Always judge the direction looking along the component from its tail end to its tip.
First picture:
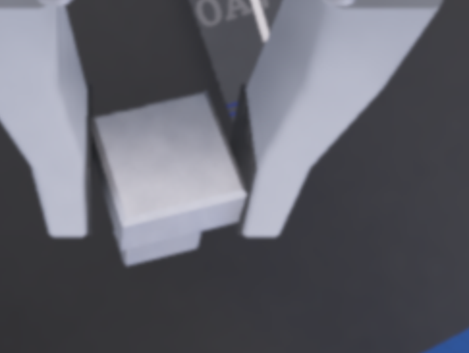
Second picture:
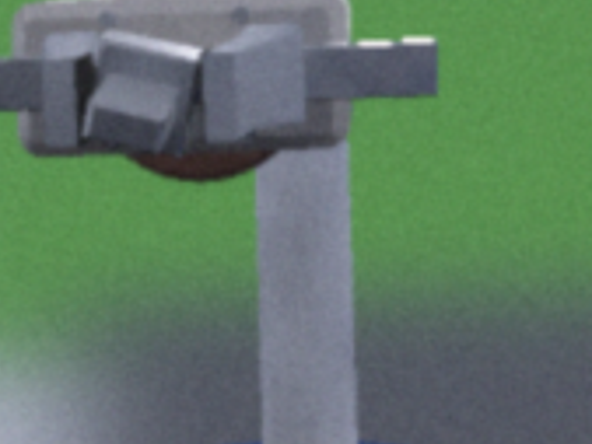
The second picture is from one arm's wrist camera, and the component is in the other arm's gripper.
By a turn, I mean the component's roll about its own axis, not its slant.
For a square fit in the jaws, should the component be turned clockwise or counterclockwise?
Clockwise
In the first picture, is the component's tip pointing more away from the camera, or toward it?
Away
